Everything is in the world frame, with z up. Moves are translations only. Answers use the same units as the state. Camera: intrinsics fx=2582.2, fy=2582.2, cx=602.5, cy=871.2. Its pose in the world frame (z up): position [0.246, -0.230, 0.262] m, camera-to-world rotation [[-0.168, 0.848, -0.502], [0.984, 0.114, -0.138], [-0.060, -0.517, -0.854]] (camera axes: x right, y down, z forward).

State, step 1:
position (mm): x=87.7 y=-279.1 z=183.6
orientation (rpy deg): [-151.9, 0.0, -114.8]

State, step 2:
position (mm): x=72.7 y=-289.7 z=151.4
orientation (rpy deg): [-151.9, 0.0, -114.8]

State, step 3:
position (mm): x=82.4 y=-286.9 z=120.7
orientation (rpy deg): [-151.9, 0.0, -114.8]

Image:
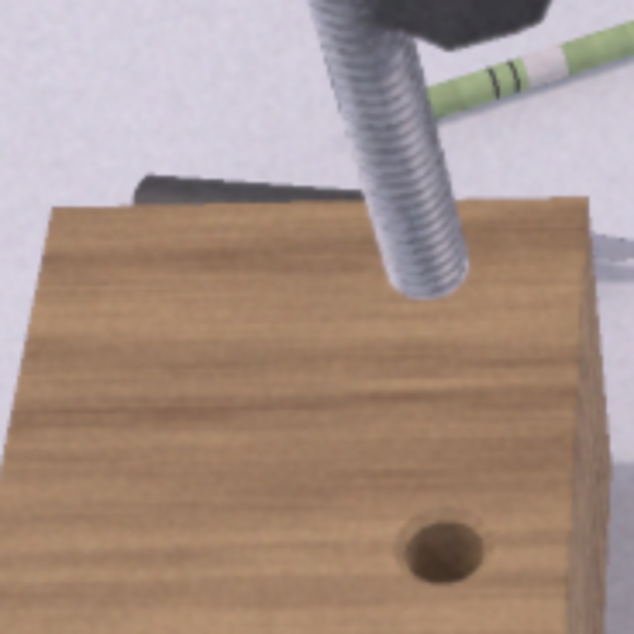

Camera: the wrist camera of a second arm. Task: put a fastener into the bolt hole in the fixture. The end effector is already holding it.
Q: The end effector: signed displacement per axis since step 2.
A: x=9.7 y=2.8 z=-30.7
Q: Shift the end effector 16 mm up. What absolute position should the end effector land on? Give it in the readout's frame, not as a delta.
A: x=82.4 y=-286.9 z=136.7
